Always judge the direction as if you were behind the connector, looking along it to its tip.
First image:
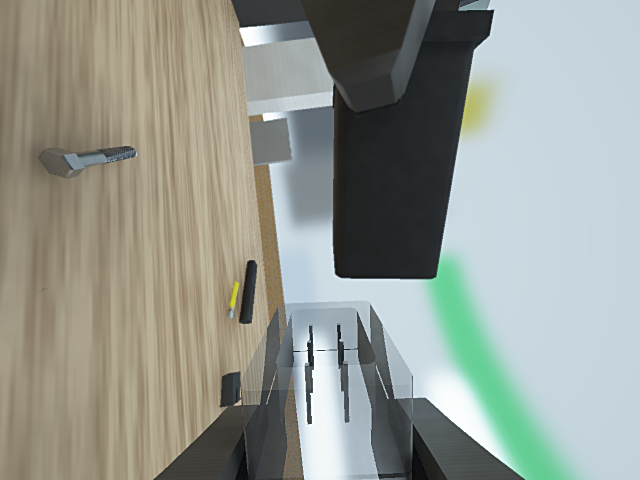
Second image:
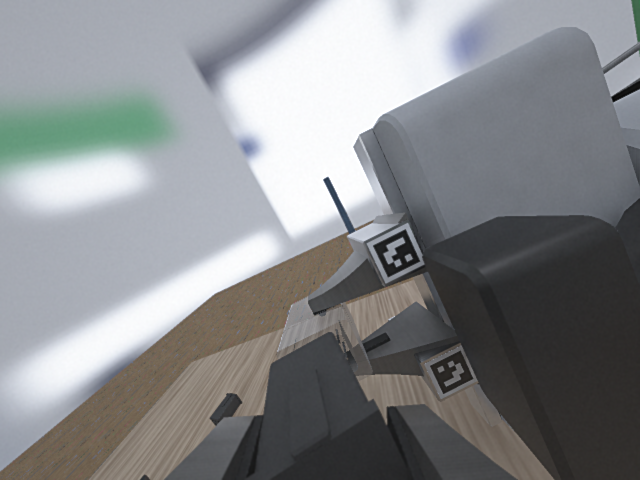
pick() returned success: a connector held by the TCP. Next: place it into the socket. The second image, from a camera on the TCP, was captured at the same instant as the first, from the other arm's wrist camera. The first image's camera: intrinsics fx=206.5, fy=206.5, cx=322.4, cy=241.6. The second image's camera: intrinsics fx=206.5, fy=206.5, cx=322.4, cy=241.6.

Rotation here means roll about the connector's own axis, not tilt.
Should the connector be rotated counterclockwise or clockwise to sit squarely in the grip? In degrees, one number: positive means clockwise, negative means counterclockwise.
22
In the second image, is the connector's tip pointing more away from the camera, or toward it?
away
